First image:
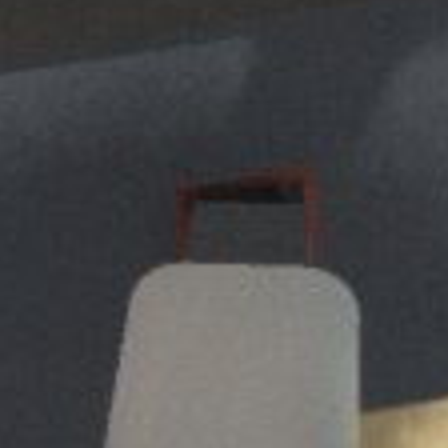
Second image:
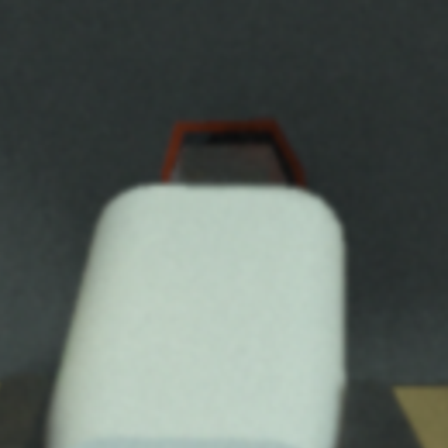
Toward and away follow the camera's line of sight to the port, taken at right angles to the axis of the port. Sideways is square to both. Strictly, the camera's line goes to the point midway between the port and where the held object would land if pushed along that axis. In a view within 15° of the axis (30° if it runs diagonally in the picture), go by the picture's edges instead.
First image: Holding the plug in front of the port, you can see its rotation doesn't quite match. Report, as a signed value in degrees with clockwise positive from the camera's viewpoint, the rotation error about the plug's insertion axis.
+7 degrees

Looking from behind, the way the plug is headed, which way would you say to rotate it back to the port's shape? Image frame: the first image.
Counterclockwise.

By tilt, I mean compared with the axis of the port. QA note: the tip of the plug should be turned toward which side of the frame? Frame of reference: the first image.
Left
